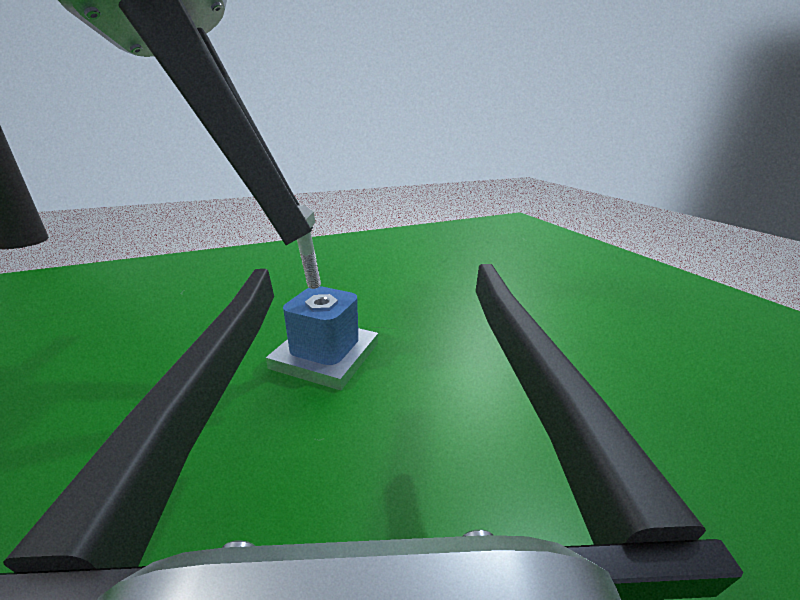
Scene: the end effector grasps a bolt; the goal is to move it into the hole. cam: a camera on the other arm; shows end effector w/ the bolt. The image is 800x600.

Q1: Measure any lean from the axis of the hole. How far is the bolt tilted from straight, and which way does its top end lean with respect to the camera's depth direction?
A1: 17 degrees, top end toward the camera
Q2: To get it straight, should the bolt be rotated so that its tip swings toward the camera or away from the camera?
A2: Toward the camera
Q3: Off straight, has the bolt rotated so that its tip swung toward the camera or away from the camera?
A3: Away from the camera
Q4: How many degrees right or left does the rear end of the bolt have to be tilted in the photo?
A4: 5° right.
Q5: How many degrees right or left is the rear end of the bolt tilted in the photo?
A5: 5° left.
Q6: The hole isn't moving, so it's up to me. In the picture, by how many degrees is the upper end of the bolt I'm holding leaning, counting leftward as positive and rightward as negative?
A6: 5°
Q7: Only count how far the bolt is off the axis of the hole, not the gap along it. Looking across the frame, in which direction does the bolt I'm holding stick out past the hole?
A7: To the left.
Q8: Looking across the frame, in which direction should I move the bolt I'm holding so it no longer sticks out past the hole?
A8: To the right.
